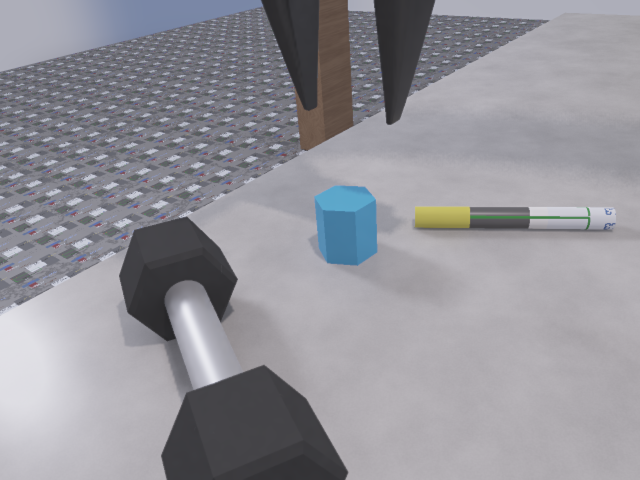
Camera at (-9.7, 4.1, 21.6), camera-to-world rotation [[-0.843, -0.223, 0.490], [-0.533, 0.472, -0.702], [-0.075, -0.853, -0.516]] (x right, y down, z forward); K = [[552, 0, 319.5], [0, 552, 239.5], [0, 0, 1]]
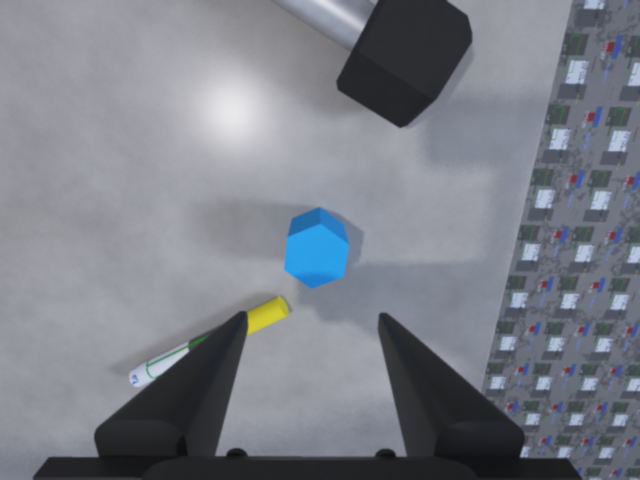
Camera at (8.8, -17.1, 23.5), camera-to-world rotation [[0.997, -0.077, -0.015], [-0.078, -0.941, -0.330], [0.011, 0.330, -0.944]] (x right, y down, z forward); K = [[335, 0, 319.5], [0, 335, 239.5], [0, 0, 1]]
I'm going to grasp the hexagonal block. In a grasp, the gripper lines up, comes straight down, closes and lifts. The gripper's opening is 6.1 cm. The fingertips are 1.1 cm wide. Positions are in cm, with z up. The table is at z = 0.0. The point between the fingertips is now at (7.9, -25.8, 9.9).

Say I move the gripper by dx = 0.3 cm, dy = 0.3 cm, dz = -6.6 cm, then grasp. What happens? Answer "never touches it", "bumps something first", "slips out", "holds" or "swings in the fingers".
holds

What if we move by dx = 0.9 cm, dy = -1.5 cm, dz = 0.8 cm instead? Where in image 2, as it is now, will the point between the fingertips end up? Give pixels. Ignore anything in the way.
(336, 357)

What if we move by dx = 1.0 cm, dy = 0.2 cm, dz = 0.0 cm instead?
(334, 315)

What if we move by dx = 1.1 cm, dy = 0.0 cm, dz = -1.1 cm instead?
(335, 306)

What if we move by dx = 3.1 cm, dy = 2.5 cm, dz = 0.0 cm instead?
(377, 267)

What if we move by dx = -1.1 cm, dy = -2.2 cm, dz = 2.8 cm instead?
(290, 408)

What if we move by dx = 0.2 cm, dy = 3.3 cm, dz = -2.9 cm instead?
(312, 235)

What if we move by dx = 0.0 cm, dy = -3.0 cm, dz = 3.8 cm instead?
(319, 439)

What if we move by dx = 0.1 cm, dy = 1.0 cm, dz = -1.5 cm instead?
(313, 286)
